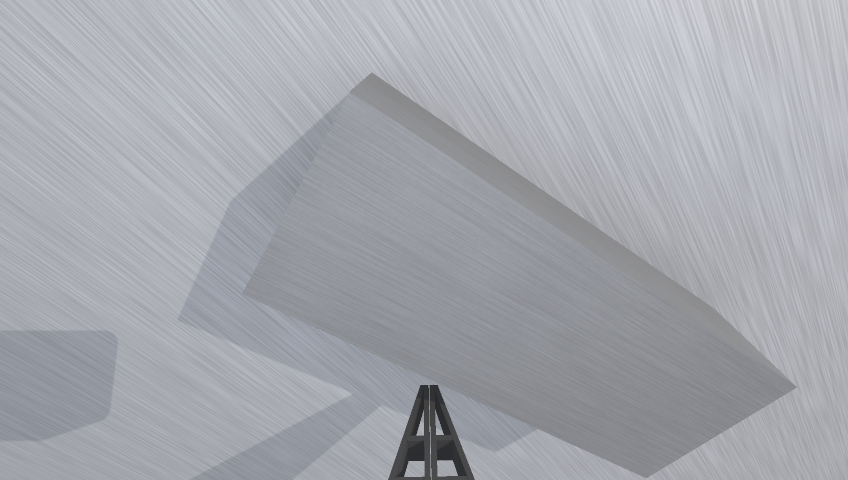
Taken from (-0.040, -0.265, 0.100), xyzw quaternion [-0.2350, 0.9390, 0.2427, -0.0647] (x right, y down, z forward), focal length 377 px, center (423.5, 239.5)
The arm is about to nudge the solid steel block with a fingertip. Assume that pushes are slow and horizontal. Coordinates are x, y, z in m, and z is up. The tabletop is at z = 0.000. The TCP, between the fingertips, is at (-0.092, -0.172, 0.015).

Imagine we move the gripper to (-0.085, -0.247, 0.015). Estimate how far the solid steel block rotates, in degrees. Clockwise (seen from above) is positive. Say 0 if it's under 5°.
35

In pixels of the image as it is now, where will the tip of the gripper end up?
(549, 202)

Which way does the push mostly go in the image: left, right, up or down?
up
